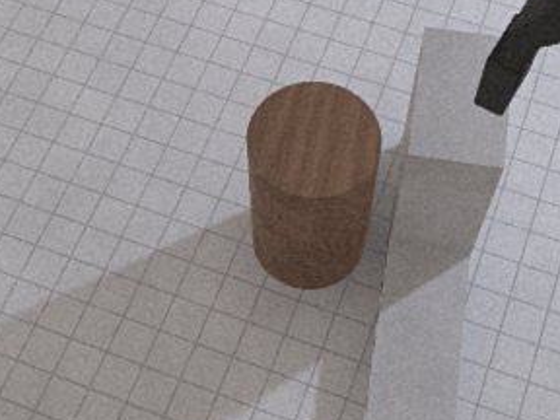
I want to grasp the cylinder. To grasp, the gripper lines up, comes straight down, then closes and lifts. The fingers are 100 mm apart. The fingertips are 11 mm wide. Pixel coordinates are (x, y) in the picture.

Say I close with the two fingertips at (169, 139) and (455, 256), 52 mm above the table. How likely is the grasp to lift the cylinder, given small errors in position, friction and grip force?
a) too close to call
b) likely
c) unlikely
b
